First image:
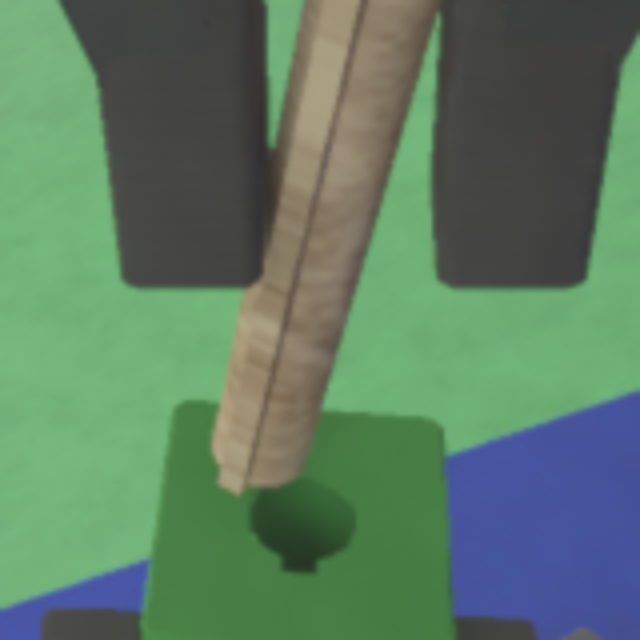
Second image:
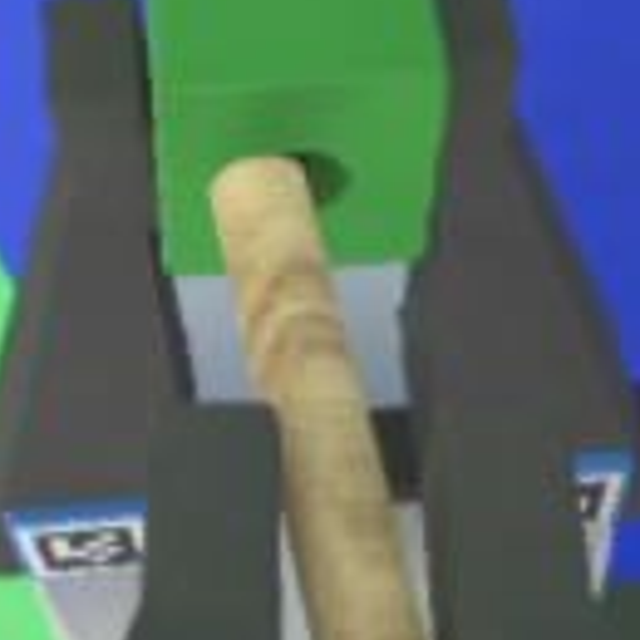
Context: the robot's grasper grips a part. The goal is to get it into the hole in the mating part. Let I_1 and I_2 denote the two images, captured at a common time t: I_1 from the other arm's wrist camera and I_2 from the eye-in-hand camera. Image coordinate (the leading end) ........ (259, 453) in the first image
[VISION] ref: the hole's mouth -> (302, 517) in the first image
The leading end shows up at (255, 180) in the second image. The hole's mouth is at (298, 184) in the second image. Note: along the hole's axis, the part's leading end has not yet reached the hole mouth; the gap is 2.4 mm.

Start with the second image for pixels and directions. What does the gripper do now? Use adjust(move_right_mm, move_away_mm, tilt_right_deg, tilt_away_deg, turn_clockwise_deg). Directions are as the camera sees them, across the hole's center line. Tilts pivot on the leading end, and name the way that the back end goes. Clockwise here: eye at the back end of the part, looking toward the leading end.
adjust(3.2, 4.4, -6, -4, -25)
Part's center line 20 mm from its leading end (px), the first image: (307, 258)
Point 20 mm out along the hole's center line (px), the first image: (326, 315)
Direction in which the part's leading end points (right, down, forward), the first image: [-0.10, 0.64, 0.76]
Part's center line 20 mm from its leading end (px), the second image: (312, 411)
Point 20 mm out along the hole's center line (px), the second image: (327, 402)
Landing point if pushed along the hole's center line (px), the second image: (253, 155)
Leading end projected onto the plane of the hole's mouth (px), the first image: (257, 474)
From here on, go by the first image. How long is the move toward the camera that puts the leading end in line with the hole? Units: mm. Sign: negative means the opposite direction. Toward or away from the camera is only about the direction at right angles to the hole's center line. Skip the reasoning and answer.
4.0
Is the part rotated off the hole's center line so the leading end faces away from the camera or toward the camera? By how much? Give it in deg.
Away, 3.2°
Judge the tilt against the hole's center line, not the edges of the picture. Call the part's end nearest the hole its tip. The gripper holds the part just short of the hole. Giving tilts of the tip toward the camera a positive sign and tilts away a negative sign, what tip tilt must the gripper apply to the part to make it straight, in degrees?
+3.2°
